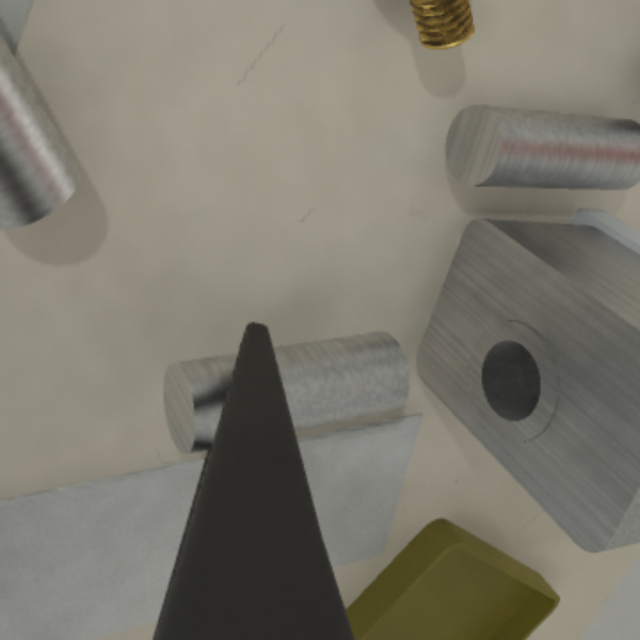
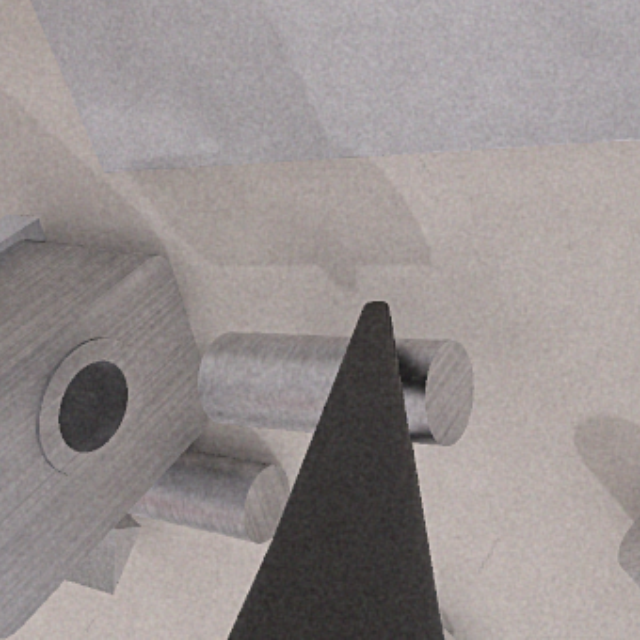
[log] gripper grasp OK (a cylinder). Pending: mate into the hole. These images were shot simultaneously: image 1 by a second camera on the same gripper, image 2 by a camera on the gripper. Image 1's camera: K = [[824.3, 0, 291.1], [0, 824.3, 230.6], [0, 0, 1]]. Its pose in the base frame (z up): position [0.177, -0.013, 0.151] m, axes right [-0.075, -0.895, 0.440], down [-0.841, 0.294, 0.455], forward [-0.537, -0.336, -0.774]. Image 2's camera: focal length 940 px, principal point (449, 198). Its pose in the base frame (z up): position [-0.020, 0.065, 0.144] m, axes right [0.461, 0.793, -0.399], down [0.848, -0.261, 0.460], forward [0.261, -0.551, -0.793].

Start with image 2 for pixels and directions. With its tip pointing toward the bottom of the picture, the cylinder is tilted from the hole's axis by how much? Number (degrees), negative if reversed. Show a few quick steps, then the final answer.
Tip at (229, 377)
50 mm back along its center line: (439, 392)
If it were straight, that would be at (446, 418)
The difference has a component of 23.3 px toward the top of the picture
At about 5.5 px/mm, that's 23.3 / 5.5 = 4.2 mm
Its back end leans asin(4.2 / 50) = 5° that way, so its tip points toward the bottom of the picture
=> +5
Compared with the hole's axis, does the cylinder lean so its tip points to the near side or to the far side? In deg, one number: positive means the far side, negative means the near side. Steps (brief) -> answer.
If it were straight, the cylinder would be seen about 54° from end-on
It's seen about 49° from end-on
Its back end leans 54 - 49 = 5° to the near side, so its tip points to the far side
=> +5
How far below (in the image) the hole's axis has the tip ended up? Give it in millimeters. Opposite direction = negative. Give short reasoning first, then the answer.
Tip at (229, 377), hole at (94, 406)
Gap along the axis ≈ 28.2 mm
Pushed straight in, it lands at (126, 358)
Its miss has a component of 53.8 px toward the top of the picture
Scale that way ≈ 4.77 px/mm
Offset = 53.8 / 4.77 = 11.3 mm
=> -11.3
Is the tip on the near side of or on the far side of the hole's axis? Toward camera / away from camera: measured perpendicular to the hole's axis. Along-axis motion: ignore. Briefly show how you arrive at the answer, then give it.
Image 2: tip at (229, 377), hole at (94, 406)
Image 1: tip at (386, 371), hole at (509, 380)
Let g be the gap along the axis, d the offset away from image 2's camera, and s the offset downward in image 2
s ≈ -11.3 mm
In image 2 it looks 24.1 mm out along the axis: 0.73 g + 0.68 d + 0.02 s = 24.1
In image 1 it looks -4.3 mm across the axis (down is positive): -1.0 d - 0.09 s = -4.3
Solving: g = 28.4 mm, d = 5.3 mm
=> far side
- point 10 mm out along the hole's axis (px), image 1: (479, 382)
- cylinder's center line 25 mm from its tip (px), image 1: (293, 387)
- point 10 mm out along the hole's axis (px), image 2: (130, 414)
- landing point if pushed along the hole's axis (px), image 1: (474, 365)
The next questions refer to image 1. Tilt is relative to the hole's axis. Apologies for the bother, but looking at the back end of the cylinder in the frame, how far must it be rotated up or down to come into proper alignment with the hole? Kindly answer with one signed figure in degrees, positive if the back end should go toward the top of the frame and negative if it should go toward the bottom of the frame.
+6°
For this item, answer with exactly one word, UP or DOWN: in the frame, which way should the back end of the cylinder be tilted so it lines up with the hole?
UP
